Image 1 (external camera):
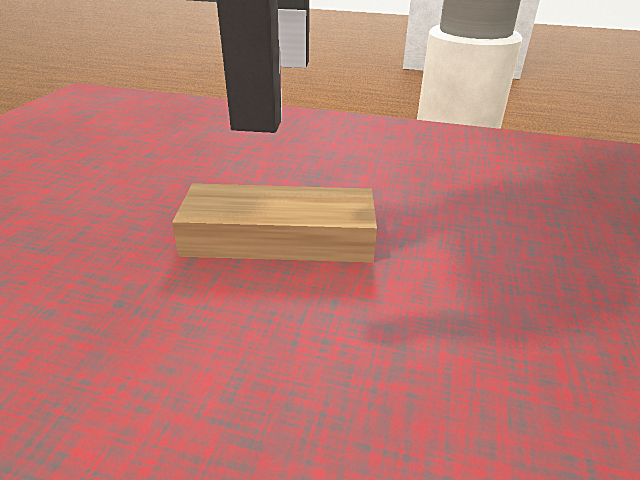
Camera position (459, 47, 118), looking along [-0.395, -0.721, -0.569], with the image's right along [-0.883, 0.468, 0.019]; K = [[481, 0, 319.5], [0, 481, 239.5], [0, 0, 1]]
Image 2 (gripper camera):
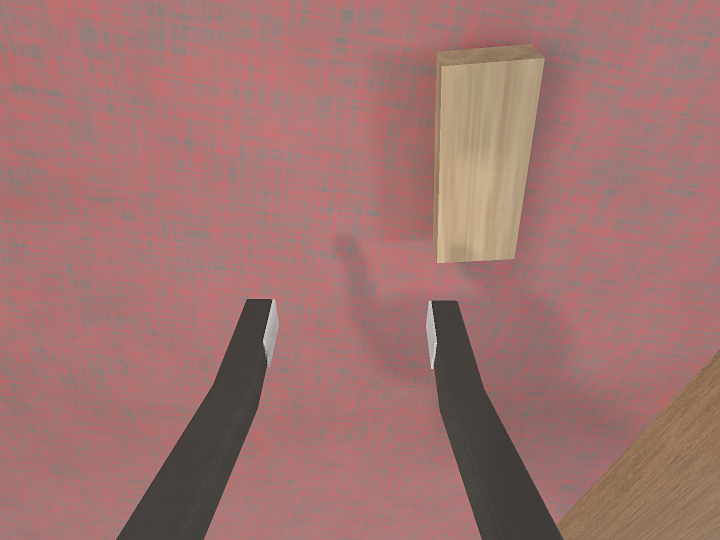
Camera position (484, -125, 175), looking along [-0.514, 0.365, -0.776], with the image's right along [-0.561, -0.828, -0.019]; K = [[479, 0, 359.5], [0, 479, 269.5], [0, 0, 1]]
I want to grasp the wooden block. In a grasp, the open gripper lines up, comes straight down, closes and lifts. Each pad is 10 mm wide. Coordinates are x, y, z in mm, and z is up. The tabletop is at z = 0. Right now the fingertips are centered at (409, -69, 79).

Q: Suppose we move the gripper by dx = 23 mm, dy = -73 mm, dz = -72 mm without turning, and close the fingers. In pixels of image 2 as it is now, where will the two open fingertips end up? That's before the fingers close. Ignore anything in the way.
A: (440, 18) and (574, 18)

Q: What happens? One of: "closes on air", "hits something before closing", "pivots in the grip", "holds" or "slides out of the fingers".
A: closes on air
